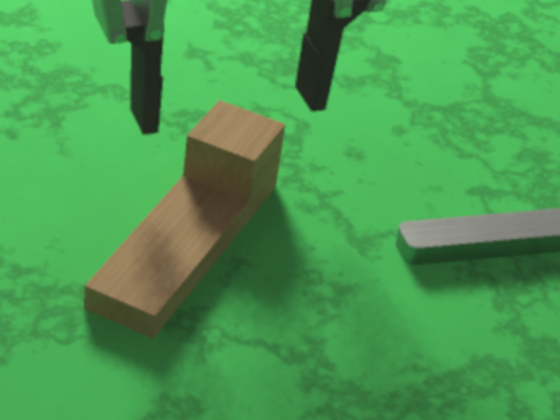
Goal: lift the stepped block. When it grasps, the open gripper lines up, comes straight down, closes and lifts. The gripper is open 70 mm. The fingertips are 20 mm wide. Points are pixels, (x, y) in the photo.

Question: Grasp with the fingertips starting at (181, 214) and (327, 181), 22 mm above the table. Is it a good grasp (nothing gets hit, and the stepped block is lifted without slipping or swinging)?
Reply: No.
